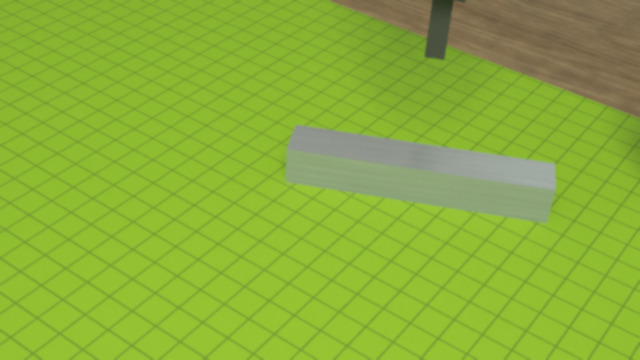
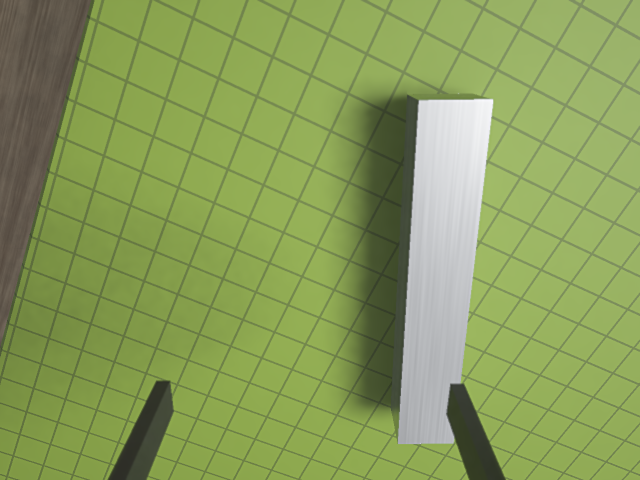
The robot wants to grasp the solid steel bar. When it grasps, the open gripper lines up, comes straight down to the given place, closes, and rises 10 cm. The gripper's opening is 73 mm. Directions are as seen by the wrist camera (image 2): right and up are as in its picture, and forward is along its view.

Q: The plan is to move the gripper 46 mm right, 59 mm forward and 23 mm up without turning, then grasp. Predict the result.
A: It's held firmly, and lifts cleanly.

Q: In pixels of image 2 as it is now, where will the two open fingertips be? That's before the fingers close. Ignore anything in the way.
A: (336, 287) and (525, 289)

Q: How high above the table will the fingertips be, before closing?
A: 14 mm

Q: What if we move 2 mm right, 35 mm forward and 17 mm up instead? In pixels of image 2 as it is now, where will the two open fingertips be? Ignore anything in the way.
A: (211, 312) and (427, 314)

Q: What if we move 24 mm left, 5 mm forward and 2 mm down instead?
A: (92, 398) and (357, 400)
